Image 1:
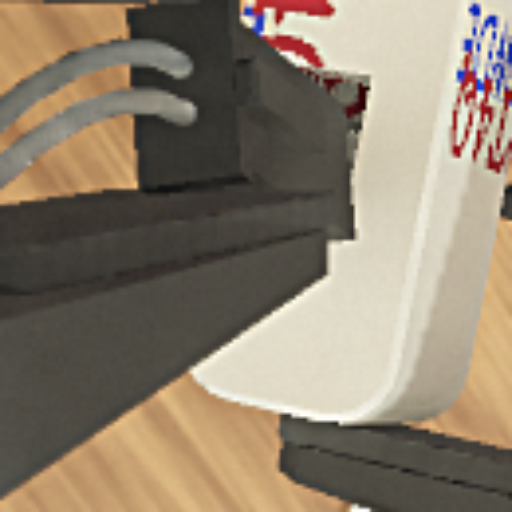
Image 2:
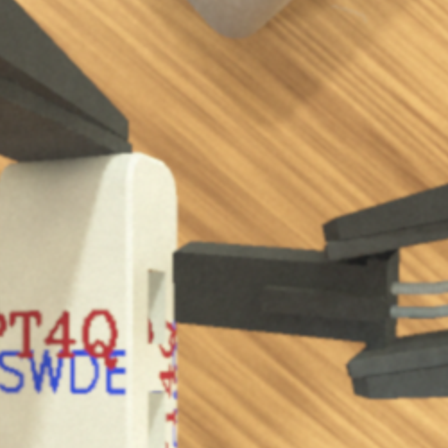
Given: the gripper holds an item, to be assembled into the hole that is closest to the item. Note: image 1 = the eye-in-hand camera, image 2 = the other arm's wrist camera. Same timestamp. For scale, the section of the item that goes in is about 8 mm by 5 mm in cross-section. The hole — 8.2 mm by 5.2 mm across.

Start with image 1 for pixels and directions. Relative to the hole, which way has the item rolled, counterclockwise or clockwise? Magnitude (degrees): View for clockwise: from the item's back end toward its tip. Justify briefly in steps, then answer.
Across its tip, its midline runs from [305, 113] to [316, 245]
Matched to the hole, that would run from [326, 113] to [295, 245]
So it's rolled about 18° counterclockwise
=> Counterclockwise, 18°
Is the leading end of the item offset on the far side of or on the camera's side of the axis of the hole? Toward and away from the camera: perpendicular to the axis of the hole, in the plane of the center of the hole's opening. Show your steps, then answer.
Image 1: tip at [310, 178], hole at [317, 136]
Image 2: tip at [180, 281], hole at [157, 307]
Let g be the gap along the axis, d the offset away from image 1's camera, and s the offset downward in image 1
s ≈ 2.5 mm
In image 1 it looks -0.4 mm out along the axis: 0.34 g + 0.94 d - 0.02 s = -0.4
In image 2 it looks 2.6 mm out along the axis: 0.93 g + 0.37 d + 0.06 s = 2.6
Solving: g = 3.3 mm, d = -1.5 mm
=> Camera's side
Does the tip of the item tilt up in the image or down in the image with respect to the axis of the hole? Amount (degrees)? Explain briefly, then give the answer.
Tip at [310, 178]
20 mm back along its center line: [201, 103]
If it were straight, that would be at [185, 143]
The difference has a component of 43.2 px up in the image
At about 19.45 px/mm, that's 43.2 / 19.45 = 2.2 mm
Its back end leans asin(2.2 / 20) = 6° that way, so its tip points down in the image
=> Down, 6°
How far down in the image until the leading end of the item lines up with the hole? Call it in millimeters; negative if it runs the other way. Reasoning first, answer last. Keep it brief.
Tip at [310, 178], hole at [317, 136]
Gap along the axis ≈ 3.2 mm
Pushed straight in, it lands at [328, 183]
Its miss has a component of 42.2 px down in the image
Scale that way ≈ 16.71 px/mm
Offset = 42.2 / 16.71 = 2.5 mm
=> -2.5
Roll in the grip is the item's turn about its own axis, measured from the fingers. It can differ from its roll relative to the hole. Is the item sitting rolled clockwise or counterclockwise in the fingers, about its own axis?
Counterclockwise
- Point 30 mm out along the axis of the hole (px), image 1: [123, 71]
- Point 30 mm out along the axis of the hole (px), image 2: [435, 301]
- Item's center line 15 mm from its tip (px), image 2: [314, 293]
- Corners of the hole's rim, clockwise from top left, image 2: [148, 268], [165, 271], [165, 344], [148, 344]
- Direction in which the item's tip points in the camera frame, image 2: [-0.89, -0.11, 0.43]
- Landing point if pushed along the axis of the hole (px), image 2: [152, 282]
